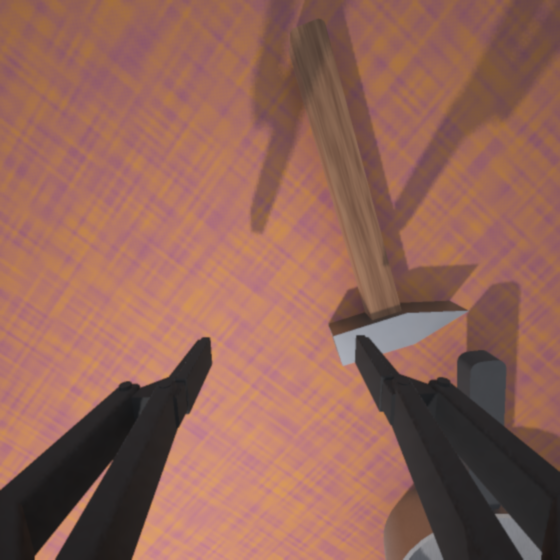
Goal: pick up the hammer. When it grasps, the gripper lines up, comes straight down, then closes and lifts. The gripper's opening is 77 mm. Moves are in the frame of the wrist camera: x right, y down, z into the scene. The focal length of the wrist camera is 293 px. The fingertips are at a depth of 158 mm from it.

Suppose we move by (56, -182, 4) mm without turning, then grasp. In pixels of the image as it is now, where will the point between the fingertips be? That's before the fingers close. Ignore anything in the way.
(385, 18)

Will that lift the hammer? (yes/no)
no

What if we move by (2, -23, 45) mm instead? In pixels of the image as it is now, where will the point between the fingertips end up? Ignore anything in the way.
(285, 301)

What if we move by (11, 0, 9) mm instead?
(301, 346)
